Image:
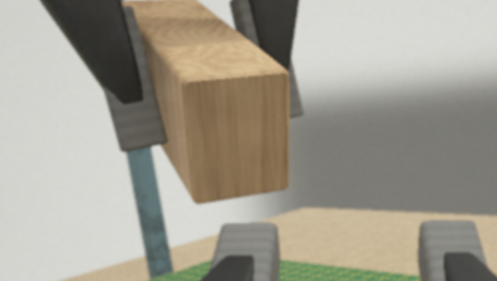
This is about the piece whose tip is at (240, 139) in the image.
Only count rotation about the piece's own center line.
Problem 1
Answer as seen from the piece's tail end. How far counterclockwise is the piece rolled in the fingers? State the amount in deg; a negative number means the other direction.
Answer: 4

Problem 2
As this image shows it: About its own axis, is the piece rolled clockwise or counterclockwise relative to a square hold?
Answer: Clockwise

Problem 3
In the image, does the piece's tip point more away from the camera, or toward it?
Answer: Toward
